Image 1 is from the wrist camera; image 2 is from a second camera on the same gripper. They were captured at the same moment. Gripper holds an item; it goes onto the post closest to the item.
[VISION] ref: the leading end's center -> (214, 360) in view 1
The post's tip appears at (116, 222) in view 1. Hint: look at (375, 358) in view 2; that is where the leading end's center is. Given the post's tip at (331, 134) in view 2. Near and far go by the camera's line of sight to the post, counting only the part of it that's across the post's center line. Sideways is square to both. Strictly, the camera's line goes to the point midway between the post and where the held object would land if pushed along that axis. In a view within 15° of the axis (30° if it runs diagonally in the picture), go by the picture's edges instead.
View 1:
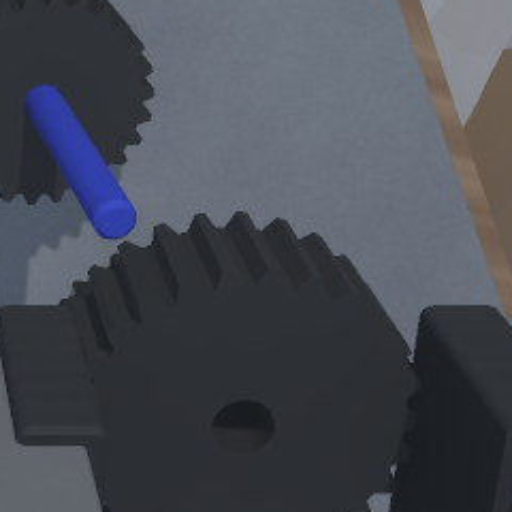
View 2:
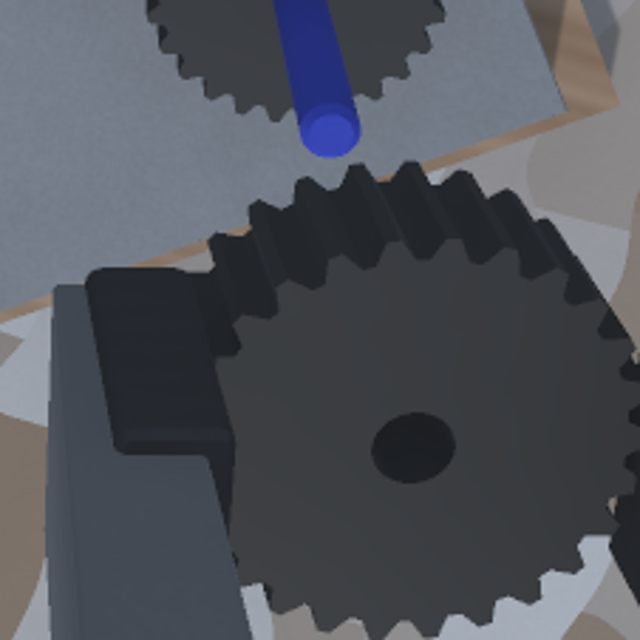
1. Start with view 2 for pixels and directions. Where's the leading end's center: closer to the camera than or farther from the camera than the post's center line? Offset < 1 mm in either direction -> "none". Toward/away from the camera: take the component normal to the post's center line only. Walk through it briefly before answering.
View 2: leading end at (375, 358), post at (331, 134)
View 1: leading end at (214, 360), post at (116, 222)
Let g be the gap along the axis, d the offset away from view 2's camera, and s the offset to the right in view 2
s ≈ -0.6 mm
In view 2 it looks 16.7 mm out along the axis: 0.45 g + 0.89 d = 16.7
In view 1 it looks 16.2 mm out along the axis: 0.54 g - 0.81 d - 0.22 s = 16.2
Solving: g = 32.9 mm, d = 2.1 mm
Answer: farther
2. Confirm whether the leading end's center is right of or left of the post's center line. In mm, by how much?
left, 0.6 mm
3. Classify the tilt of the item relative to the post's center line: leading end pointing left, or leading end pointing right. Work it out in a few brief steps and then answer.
Leading end at (375, 358)
10 mm back along its center line: (409, 439)
If it were straight, that would be at (393, 437)
The difference has a component of 15.3 px right
At about 14.71 px/mm, that's 15.3 / 14.71 = 1.0 mm
Its back end leans asin(1.0 / 10) = 6° that way, so its leading end points left
Answer: left
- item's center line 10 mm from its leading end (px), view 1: (240, 420)
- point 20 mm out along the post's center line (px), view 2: (357, 244)
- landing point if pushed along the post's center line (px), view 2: (329, 157)
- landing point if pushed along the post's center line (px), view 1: (118, 206)
